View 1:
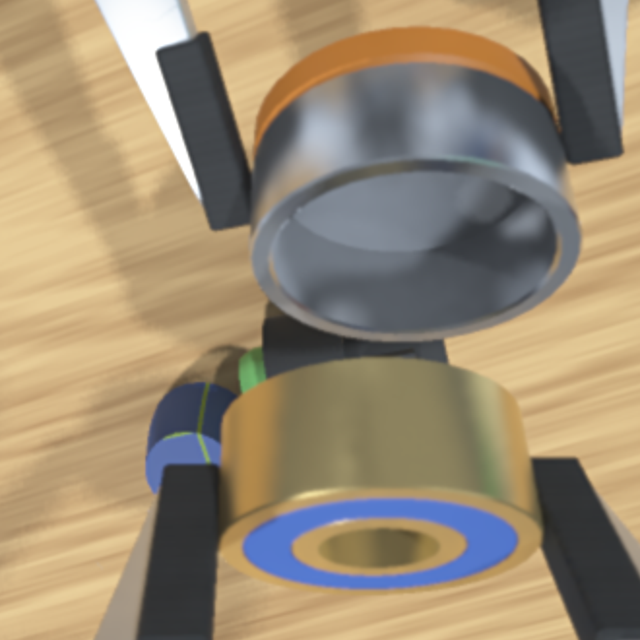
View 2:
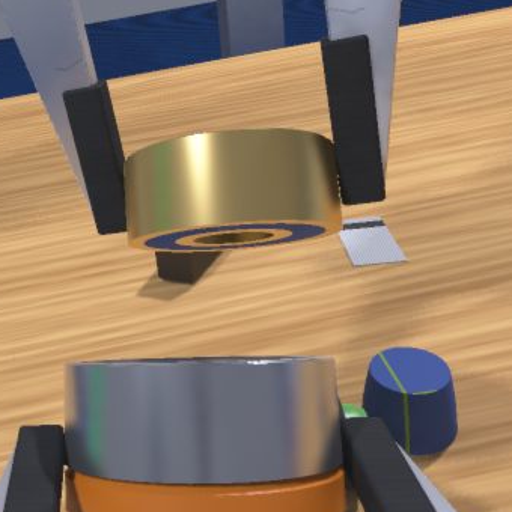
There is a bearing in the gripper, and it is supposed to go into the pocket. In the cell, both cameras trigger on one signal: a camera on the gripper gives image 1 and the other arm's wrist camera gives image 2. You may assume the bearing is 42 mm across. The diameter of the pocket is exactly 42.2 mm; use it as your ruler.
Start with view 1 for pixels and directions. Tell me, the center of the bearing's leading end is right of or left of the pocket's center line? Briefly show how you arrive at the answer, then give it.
Leading end at (369, 430), pocket at (412, 262)
Gap along the axis ≈ 23.3 mm
Pushed straight in, it lands at (363, 290)
Its miss has a component of 51.2 px left
Scale that way ≈ 6.56 px/mm
Offset = 51.2 / 6.56 = 7.8 mm
So: left
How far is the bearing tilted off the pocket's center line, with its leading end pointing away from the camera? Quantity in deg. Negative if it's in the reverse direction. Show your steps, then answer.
Leading end at (369, 430)
10 mm back along its center line: (375, 500)
If it were straight, that would be at (373, 500)
The difference has a component of 0.4 px toward the camera
At about 2.64 px/mm, that's 0.4 / 2.64 = 0.2 mm
Its tail end leans asin(0.2 / 10) = 1° that way, so its leading end points away from the camera
So: 1
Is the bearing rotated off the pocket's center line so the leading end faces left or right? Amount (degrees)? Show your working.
Leading end at (369, 430)
10 mm back along its center line: (375, 500)
If it were straight, that would be at (373, 500)
The difference has a component of 1.9 px right
At about 7.45 px/mm, that's 1.9 / 7.45 = 0.3 mm
Its tail end leans asin(0.3 / 10) = 2° that way, so its leading end points left
So: left, 2°
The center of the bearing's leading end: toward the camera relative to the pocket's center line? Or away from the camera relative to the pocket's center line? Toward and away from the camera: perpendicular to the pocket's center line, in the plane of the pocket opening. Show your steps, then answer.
View 1: leading end at (369, 430), pocket at (412, 262)
View 2: leading end at (233, 238), pocket at (196, 359)
Let g be the gap along the axis, d the offset away from view 1's camera, and s the offset to the right in view 1
s ≈ -7.8 mm
In view 1 it looks 23.1 mm out along the axis: 0.83 g + 0.55 d + 0.02 s = 23.1
In view 2 it looks 23.4 mm out along the axis: 1.0 g + 0.02 d = 23.4
Solving: g = 23.3 mm, d = 7.2 mm
So: away
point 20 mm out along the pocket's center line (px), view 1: (423, 384)
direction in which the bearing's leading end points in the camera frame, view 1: [0.01, -0.78, 0.63]
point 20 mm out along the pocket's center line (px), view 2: (191, 252)
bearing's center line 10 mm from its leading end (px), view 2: (229, 189)
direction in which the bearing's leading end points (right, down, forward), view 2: [0.05, 0.98, -0.18]
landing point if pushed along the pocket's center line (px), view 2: (239, 357)
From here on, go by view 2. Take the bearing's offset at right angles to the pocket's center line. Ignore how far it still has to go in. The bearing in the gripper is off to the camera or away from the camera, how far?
Away from the camera, 6.5 mm.
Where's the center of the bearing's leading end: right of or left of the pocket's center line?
right
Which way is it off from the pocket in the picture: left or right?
Right
